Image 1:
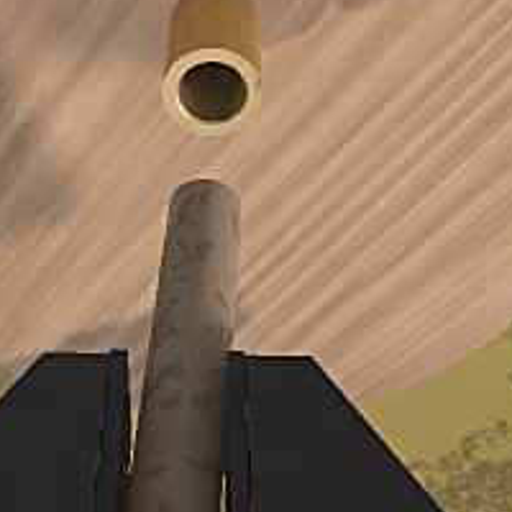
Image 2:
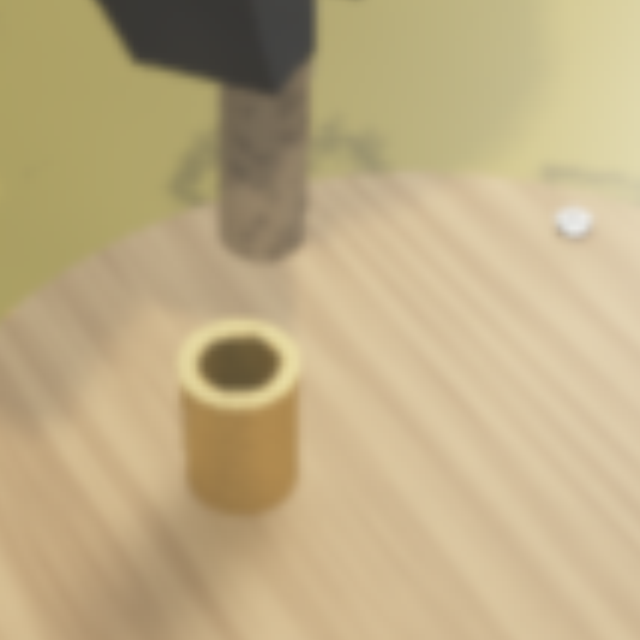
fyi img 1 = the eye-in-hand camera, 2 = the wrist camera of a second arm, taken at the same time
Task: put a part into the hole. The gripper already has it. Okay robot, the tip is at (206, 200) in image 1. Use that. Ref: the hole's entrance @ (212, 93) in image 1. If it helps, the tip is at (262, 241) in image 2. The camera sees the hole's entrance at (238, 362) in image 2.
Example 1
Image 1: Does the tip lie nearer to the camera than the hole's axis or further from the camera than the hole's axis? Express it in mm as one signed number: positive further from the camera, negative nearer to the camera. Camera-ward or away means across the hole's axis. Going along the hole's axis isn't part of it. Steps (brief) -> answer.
Image 1: tip at (206, 200), hole at (212, 93)
Image 2: tip at (262, 241), hole at (238, 362)
Let g be the gap along the axis, d the offset away from image 1's camera, and s the offset to the right in image 1
s ≈ -0.1 mm
In image 1 it looks 11.5 mm out along the axis: 0.52 g + 0.86 d = 11.5
In image 2 it looks 11.0 mm out along the axis: 0.69 g - 0.34 d + 0.64 s = 11.0
Solving: g = 17.4 mm, d = 2.8 mm
Answer: 2.8
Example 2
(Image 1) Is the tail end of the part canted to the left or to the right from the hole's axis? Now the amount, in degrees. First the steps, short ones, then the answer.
Tip at (206, 200)
30 mm back along its center line: (182, 417)
If it were straight, that would be at (196, 408)
The difference has a component of 13.2 px to the left
At about 11.34 px/mm, that's 13.2 / 11.34 = 1.2 mm
Its tail end leans asin(1.2 / 30) = 2° that way, so its tip points to the right
Answer: 2° left
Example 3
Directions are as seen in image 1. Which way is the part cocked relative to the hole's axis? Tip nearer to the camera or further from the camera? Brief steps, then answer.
If it were straight, the part would be seen about 37° from end-on
It's seen about 40° from end-on
Its tail end leans 40 - 37 = 3° further from the camera, so its tip points nearer to the camera
Answer: Nearer
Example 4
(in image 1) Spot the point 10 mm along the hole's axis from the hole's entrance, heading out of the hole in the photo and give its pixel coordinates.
(209, 140)
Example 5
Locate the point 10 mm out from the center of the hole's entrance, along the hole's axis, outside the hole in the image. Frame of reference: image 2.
(236, 289)
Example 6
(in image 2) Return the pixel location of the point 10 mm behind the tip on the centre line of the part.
(263, 160)
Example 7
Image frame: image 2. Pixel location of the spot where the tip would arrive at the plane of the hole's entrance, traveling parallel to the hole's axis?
(264, 372)
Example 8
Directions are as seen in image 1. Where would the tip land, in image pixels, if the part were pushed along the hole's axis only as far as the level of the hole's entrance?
(210, 114)
